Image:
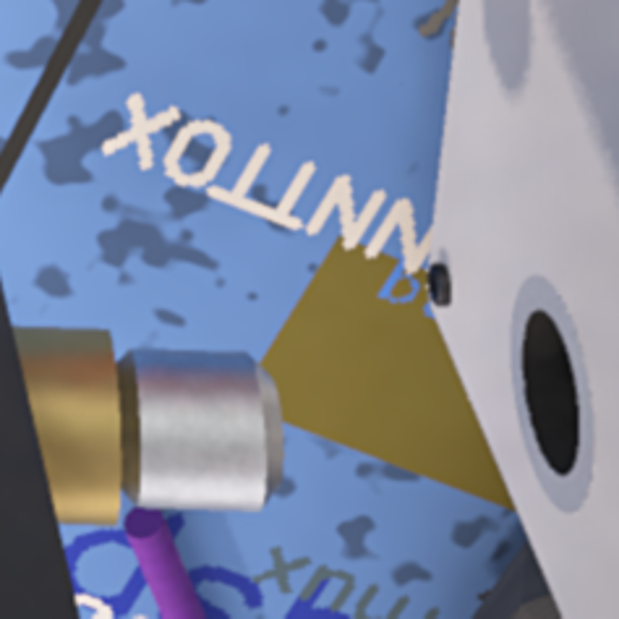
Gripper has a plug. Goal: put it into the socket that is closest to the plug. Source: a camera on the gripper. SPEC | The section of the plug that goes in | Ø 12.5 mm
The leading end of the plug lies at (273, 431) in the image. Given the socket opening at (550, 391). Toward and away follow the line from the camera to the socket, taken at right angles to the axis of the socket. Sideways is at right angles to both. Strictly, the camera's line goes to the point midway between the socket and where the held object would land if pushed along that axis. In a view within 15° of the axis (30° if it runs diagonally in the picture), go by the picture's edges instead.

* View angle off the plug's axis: 79°
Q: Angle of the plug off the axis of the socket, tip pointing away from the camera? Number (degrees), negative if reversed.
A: 0
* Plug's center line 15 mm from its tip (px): (99, 424)
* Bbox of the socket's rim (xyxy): [521, 309, 580, 475]
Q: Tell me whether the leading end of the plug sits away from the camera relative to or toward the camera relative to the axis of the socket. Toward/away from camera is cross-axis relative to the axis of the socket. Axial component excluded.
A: Away
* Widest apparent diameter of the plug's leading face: 111 px
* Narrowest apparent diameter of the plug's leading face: 19 px
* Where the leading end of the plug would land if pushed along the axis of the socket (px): (542, 441)
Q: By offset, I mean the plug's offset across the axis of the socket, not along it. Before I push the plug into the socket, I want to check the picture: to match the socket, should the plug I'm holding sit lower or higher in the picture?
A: higher
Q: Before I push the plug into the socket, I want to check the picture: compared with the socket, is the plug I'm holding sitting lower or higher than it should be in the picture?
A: lower
